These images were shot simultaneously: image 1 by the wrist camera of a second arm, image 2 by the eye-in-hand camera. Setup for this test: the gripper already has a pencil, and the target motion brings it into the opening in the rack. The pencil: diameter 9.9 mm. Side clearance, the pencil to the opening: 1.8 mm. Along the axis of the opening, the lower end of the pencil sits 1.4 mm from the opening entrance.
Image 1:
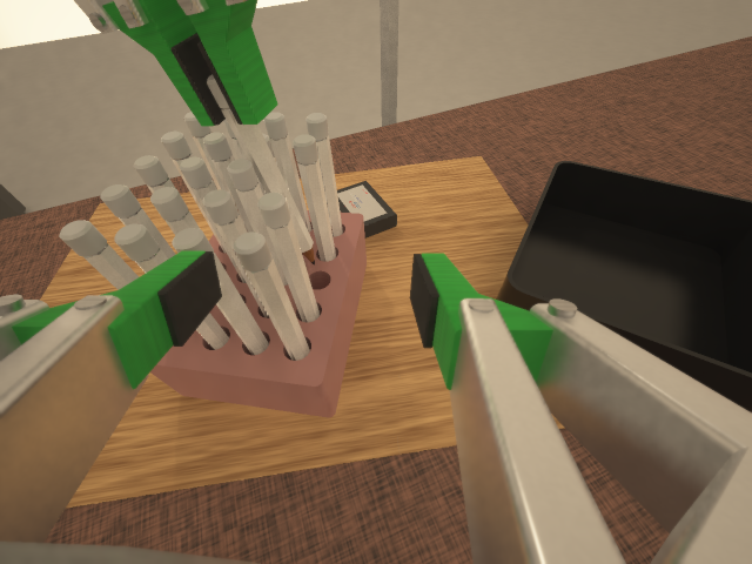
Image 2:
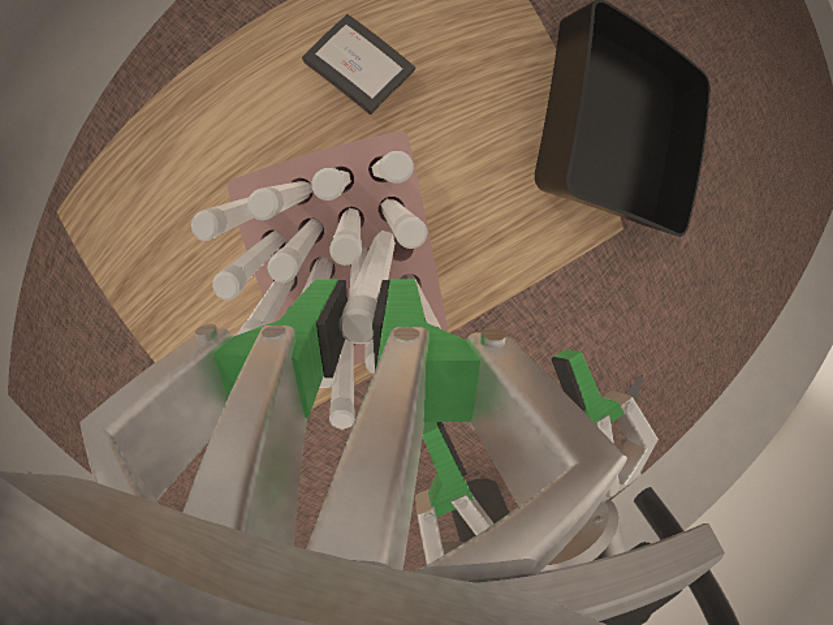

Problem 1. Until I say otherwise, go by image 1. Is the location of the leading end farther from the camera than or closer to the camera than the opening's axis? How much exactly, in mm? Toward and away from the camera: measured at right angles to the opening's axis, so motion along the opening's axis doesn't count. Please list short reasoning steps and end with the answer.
Image 1: leading end at (314, 264), opening at (318, 280)
Image 2: leading end at (387, 233), opening at (400, 248)
Let g be the gap along the axis, d the offset away from image 1's camera, and s the offset to the right in image 1
s ≈ -0.2 mm
In image 1 it looks 9.4 mm out along the axis: 0.66 g + 0.75 d = 9.4
In image 2 it looks -10.3 mm out along the axis: 0.25 g - 0.95 d - 0.18 s = -10.3
Solving: g = 1.4 mm, d = 11.3 mm
Answer: Farther, 11.3 mm

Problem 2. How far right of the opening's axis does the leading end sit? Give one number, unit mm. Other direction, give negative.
-0.2

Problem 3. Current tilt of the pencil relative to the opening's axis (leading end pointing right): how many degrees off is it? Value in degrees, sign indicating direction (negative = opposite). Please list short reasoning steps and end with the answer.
Leading end at (314, 264)
50 mm back along its center line: (277, 191)
If it were straight, that would be at (294, 190)
The difference has a component of 17.1 px left
At about 2.23 px/mm, that's 17.1 / 2.23 = 7.7 mm
Its back end leans asin(7.7 / 50) = 9° that way, so its leading end points right
Answer: 9

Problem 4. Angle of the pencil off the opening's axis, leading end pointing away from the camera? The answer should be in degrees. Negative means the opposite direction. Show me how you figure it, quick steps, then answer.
If it were straight, the pencil would be seen about 44° from end-on
It's seen about 47° from end-on
Its back end leans 47 - 44 = 3° farther from the camera, so its leading end points closer to the camera
Answer: -3

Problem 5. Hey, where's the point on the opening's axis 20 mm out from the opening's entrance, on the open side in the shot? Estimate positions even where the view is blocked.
(312, 255)

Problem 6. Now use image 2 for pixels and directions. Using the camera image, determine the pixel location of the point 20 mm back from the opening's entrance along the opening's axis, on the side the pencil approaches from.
(405, 258)

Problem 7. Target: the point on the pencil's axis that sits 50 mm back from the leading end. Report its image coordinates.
(377, 264)

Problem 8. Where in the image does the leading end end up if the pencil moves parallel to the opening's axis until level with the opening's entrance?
(386, 232)

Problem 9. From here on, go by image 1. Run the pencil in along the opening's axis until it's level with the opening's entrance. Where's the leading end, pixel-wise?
(314, 266)

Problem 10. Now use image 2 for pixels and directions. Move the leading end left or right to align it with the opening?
Right

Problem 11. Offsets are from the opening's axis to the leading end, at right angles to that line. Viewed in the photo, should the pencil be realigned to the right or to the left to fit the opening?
Right

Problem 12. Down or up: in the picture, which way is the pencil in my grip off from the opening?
up
